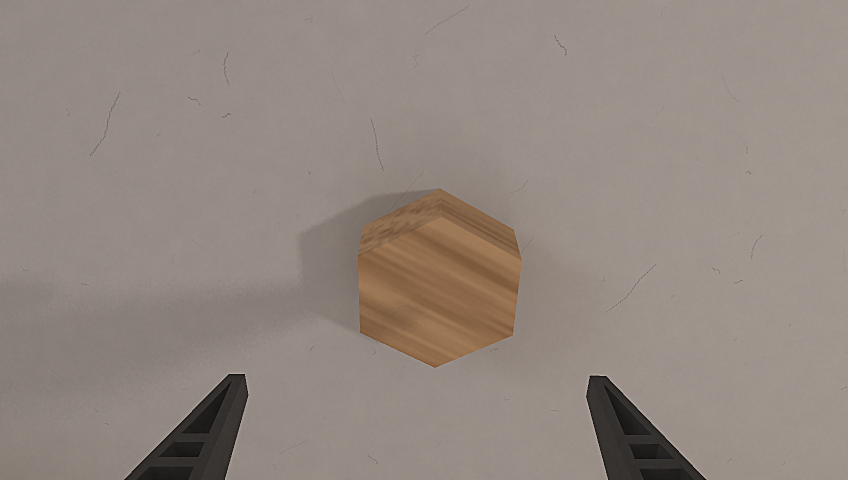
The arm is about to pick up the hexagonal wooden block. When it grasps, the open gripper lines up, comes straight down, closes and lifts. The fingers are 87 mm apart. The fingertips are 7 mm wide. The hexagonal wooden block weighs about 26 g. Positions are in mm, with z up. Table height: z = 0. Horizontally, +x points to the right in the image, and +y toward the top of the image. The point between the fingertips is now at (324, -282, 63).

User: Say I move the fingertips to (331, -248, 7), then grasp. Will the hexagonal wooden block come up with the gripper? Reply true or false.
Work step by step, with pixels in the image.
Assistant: Open fingertips: (297, 172) and (583, 174)
Their height above the table: 7 mm
Way in: clear.
Between the pads: nothing. They close 5 mm to the side of it.
Answer: false
